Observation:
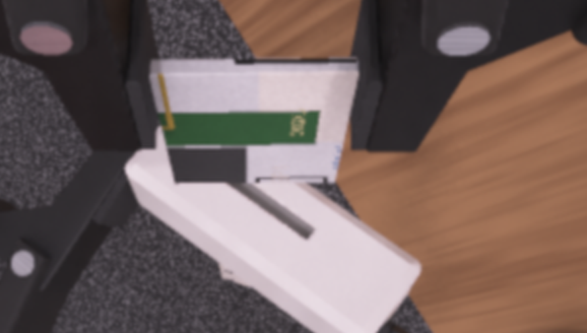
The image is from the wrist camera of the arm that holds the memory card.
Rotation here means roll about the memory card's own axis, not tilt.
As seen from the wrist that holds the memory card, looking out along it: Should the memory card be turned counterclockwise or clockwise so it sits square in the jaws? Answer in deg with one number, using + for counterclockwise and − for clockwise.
-1
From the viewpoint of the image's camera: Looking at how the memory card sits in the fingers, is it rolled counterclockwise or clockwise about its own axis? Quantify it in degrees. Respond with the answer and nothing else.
1° counterclockwise
